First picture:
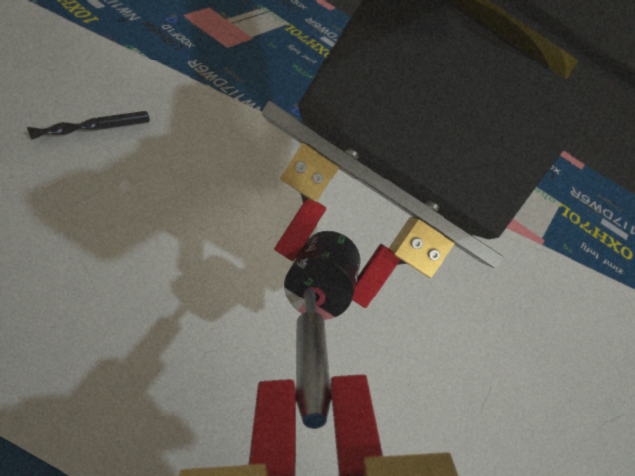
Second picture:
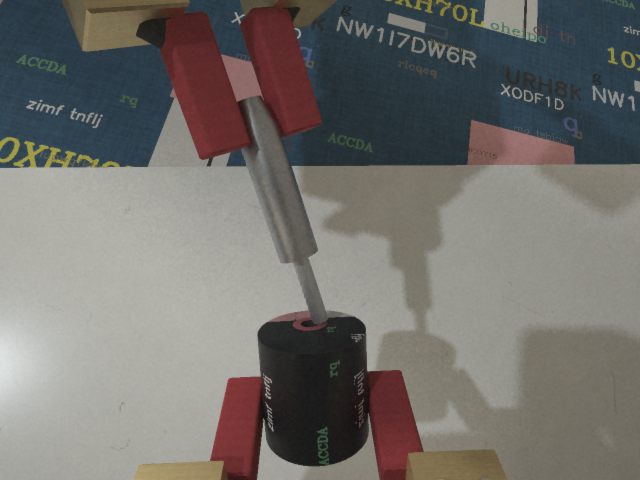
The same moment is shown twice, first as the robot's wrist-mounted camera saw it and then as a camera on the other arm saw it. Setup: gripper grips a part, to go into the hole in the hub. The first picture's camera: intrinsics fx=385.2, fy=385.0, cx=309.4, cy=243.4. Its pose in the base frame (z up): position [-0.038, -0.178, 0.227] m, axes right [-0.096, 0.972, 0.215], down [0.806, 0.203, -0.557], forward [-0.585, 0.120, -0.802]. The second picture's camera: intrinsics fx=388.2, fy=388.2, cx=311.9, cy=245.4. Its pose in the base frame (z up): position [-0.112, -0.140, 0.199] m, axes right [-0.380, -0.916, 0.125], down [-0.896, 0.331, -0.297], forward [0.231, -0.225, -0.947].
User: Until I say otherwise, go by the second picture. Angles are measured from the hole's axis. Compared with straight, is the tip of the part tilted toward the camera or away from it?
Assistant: The tip is tilted 2° away from the camera.
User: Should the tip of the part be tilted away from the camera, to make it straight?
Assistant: No
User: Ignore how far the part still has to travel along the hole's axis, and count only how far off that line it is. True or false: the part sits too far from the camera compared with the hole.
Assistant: False
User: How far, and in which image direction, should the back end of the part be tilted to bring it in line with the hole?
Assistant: 14° to the right
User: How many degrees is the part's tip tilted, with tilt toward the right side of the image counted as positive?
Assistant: 14°
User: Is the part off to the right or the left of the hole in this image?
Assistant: The right
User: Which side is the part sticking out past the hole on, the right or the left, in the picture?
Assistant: right
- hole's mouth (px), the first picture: [314, 297]
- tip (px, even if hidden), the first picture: [309, 291]
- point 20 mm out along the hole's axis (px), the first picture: [301, 327]
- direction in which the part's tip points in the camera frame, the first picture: [-0.03, -0.48, 0.88]
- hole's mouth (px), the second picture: [310, 323]
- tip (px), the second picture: [321, 322]
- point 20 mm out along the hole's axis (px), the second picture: [305, 246]
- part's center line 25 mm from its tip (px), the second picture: [289, 228]
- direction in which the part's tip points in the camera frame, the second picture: [0.30, 0.93, 0.22]
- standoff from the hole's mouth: 1 mm
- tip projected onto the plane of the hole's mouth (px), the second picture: [321, 325]
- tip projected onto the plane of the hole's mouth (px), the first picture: [309, 290]
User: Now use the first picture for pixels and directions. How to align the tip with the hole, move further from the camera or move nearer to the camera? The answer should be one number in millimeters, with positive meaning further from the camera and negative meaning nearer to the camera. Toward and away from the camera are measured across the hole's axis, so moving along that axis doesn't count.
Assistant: 2
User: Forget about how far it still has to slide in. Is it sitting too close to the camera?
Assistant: Yes
